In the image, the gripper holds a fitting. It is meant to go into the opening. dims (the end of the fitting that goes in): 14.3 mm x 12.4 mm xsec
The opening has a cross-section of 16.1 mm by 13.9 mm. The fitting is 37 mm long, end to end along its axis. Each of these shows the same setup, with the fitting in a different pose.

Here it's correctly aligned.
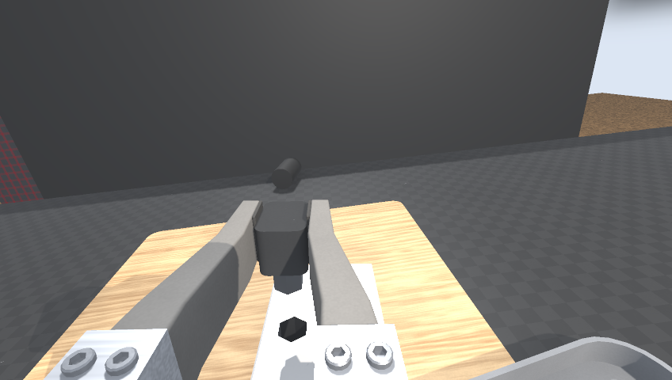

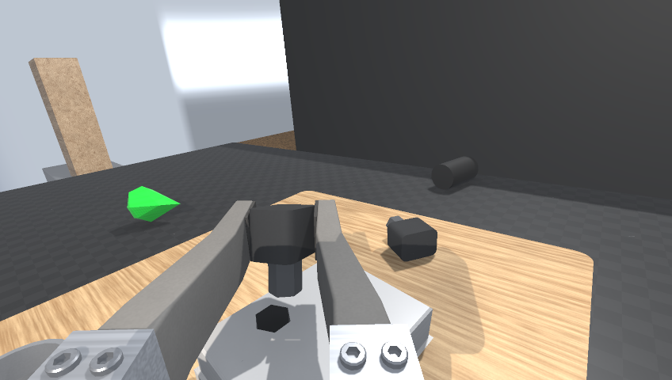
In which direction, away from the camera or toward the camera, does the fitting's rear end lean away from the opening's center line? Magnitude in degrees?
21 degrees away
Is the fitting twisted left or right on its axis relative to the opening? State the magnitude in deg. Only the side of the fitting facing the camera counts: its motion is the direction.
23 degrees right
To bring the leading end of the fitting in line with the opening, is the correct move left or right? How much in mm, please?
6 mm left
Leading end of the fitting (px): (285, 291)
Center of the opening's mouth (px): (272, 317)

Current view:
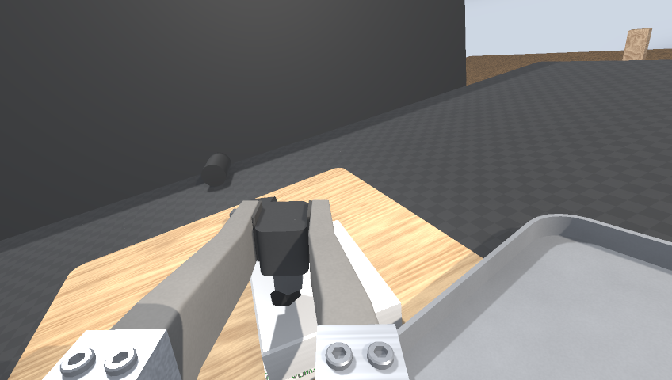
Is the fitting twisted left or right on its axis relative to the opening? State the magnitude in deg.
17 degrees left
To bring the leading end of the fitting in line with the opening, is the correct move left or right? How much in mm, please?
3 mm left
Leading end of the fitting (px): (289, 284)
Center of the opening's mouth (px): (285, 294)

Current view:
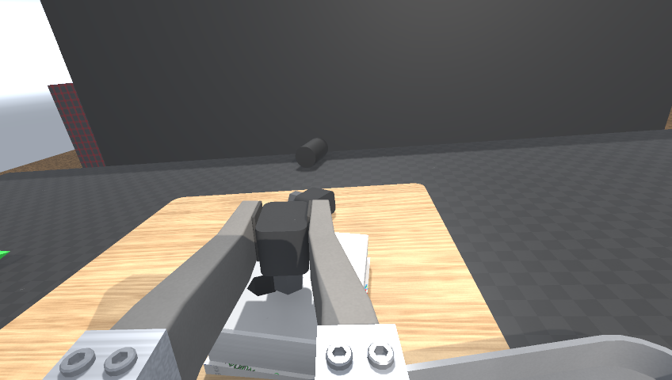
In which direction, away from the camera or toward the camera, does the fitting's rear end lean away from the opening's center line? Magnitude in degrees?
0 degrees
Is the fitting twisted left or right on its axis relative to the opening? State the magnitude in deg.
12 degrees right
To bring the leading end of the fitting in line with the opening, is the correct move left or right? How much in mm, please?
11 mm left
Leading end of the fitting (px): (289, 284)
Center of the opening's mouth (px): (264, 284)

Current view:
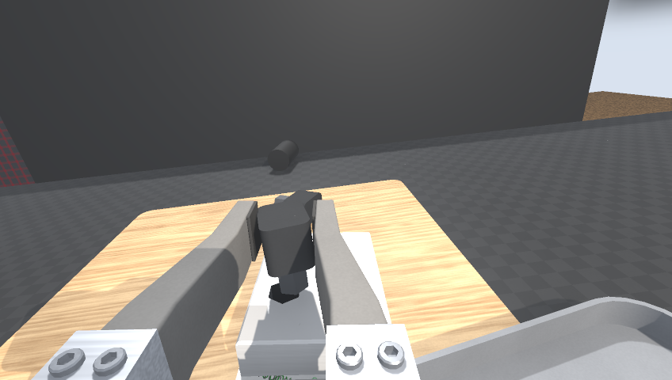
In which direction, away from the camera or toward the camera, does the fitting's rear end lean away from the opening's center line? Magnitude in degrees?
4 degrees away
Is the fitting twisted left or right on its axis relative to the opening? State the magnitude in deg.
15 degrees right
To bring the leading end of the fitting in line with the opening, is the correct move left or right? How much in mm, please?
4 mm left
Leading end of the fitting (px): (293, 285)
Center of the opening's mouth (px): (284, 291)

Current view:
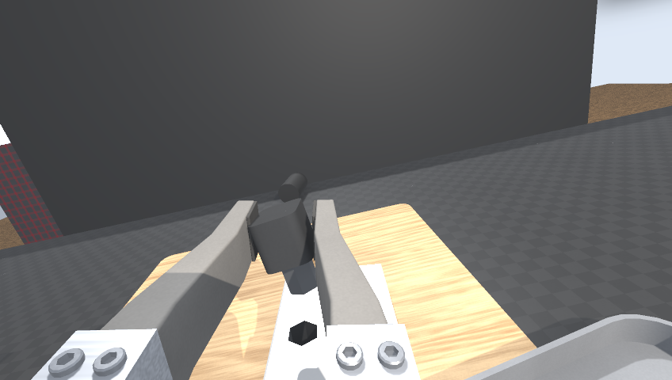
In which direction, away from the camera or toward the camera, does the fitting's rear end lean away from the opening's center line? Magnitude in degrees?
10 degrees away
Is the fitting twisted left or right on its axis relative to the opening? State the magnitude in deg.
0 degrees
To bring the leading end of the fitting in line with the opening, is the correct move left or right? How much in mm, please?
5 mm left
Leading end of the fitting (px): (305, 286)
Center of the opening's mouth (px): (303, 332)

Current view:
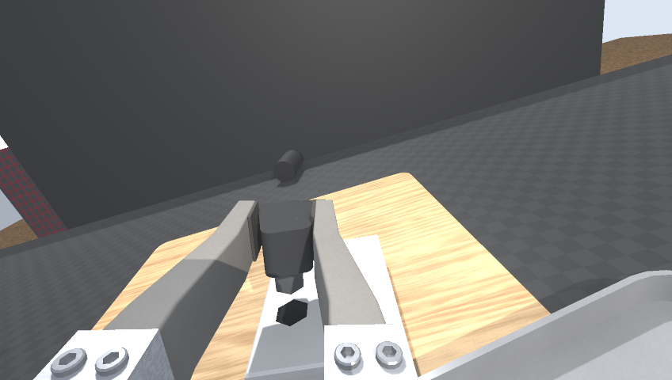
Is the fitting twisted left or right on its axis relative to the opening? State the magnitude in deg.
14 degrees right
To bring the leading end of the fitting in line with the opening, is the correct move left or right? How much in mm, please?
2 mm left
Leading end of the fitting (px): (289, 284)
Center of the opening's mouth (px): (292, 312)

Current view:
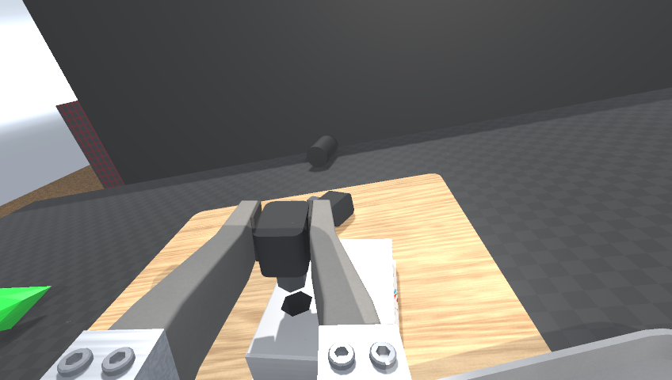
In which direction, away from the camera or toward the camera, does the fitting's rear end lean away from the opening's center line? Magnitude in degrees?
3 degrees toward
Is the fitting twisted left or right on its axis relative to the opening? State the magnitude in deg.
5 degrees right
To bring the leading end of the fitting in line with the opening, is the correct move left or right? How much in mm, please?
1 mm left
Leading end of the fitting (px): (292, 281)
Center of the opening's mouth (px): (296, 303)
